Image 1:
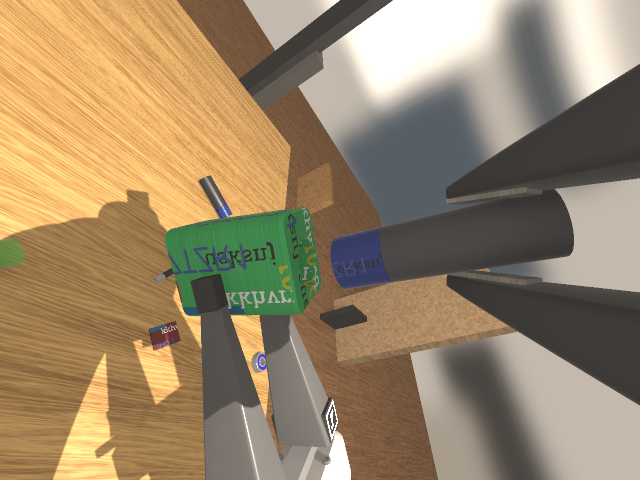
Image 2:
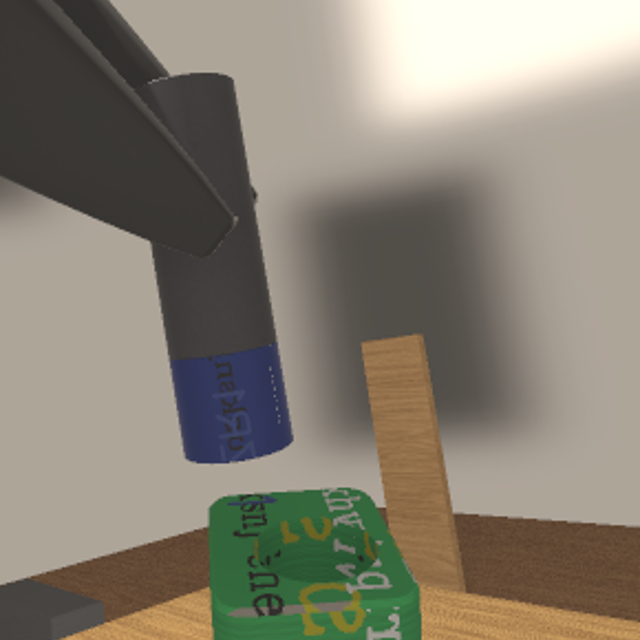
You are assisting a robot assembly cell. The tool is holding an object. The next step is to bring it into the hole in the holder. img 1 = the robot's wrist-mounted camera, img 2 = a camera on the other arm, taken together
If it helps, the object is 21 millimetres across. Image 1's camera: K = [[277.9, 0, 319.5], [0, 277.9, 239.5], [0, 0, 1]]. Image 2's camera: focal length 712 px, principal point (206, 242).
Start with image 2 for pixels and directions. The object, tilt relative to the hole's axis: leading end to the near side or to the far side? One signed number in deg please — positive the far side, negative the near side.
-8

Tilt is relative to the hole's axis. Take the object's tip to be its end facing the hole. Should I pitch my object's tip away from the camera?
Yes.

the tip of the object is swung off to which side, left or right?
right

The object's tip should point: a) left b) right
a

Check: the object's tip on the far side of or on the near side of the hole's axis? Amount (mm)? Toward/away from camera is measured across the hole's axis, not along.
1.3 mm to the far side

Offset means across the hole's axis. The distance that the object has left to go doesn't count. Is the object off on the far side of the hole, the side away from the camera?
Yes
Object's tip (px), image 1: (341, 263)
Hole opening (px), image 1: (307, 262)
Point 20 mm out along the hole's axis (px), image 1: (349, 259)
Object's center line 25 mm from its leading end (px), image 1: (404, 250)
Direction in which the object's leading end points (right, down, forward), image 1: [-0.88, 0.21, 0.42]
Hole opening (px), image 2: (314, 547)
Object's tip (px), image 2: (239, 448)
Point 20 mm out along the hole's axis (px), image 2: (309, 444)
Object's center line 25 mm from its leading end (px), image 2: (217, 317)
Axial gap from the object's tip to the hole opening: 19.2 mm
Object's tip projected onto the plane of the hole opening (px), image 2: (245, 545)
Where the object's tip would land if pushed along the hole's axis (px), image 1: (296, 266)

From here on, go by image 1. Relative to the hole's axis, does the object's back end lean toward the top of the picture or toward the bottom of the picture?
Up

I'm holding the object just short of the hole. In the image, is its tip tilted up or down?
Down

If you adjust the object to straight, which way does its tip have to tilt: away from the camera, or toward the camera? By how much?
Toward the camera, 8 degrees

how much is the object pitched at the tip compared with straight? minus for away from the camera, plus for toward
-8°
